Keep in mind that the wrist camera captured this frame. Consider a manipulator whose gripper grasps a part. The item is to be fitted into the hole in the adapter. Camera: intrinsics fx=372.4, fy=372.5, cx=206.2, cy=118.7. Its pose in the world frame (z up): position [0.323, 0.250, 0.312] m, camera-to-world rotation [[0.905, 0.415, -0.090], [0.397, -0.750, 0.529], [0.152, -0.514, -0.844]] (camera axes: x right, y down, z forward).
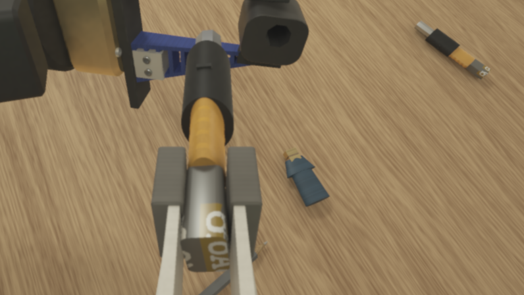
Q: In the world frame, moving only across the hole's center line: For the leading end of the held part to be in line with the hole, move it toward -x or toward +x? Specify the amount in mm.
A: +x, 29.5 mm

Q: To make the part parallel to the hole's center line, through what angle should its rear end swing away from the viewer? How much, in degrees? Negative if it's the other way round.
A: 0

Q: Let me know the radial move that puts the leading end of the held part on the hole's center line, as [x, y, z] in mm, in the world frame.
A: [29.5, 11.8, 2.6]

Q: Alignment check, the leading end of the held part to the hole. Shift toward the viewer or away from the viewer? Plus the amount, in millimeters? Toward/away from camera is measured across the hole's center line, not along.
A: Away, 8.1 mm

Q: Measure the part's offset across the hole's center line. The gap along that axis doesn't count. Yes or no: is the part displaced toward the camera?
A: Yes

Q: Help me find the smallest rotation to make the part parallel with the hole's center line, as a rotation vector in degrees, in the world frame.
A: [0, 0, 0]

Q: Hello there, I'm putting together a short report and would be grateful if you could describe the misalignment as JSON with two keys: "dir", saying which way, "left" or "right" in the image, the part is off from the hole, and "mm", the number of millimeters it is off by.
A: {"dir": "left", "mm": 30.9}

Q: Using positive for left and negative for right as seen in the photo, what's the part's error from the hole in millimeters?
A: +30.9 mm
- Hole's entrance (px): (278, 36)
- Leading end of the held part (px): (208, 40)
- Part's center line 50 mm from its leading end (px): (207, 115)
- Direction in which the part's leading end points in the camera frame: [0.01, -0.67, 0.75]
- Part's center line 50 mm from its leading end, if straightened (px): (207, 115)
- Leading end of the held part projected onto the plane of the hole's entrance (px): (208, 30)
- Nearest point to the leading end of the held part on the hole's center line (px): (280, 46)
